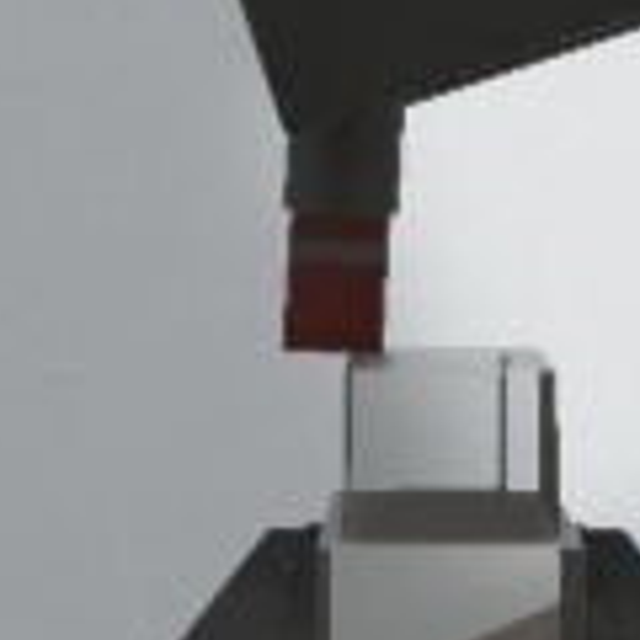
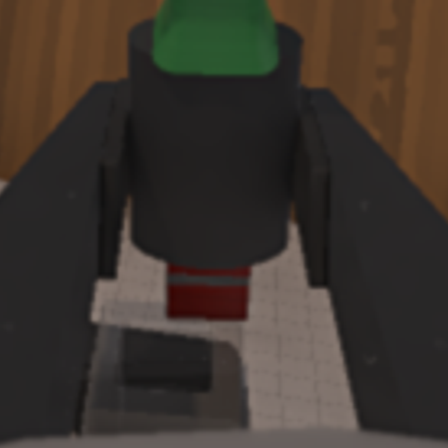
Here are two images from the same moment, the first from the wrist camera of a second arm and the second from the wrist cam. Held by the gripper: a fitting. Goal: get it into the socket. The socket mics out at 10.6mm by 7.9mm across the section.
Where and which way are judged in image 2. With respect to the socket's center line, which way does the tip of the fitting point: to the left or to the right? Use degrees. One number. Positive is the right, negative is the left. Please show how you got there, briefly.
Tip at (206, 294)
30 mm back along its center line: (212, 108)
If it were straight, that would be at (213, 98)
The difference has a component of 1.0 px to the left
At about 8.79 px/mm, that's 1.0 / 8.79 = 0.1 mm
Its back end leans asin(0.1 / 30) = 0° that way
Answer: 0
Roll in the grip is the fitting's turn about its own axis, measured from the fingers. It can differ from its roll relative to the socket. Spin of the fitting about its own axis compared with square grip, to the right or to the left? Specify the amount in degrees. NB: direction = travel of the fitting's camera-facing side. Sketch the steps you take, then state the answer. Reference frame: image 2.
Across its tip, its midline runs from (168, 293) to (245, 296)
Square in the fingers, that would run from (168, 293) to (245, 296)
So it's rolled about 0°
Answer: 0°
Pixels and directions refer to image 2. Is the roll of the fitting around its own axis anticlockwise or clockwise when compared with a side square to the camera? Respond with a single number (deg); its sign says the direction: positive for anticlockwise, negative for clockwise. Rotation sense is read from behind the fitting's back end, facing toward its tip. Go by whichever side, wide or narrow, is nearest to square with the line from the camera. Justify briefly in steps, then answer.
Across its tip, its midline runs from (168, 293) to (245, 296)
Square to the camera, that would run from (168, 292) to (245, 297)
So it's rolled about 2° anticlockwise
Answer: 2
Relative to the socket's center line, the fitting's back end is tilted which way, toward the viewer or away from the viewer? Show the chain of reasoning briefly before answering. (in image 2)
If it were straight, the fitting would be seen about 41° from end-on
It's seen about 38° from end-on
Its back end leans 41 - 38 = 3° toward the viewer, so its tip points away from the viewer
Answer: Toward
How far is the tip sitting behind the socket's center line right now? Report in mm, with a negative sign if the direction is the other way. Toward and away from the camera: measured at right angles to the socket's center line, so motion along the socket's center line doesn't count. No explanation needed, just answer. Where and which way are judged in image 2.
8.2
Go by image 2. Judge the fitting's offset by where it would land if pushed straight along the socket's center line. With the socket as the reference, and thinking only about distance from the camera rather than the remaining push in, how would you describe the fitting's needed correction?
Closer to the camera
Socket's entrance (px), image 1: (447, 358)
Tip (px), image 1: (332, 346)
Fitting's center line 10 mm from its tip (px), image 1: (341, 209)
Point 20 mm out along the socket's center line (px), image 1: (446, 75)
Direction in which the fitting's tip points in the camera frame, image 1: [-0.06, 0.99, -0.15]
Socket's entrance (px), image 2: (167, 355)
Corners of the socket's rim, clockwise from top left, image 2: (125, 322), (213, 329), (211, 390), (118, 383)
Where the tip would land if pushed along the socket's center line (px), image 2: (206, 297)
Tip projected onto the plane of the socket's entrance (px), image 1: (332, 351)
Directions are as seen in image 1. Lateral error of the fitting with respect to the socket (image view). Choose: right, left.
Left
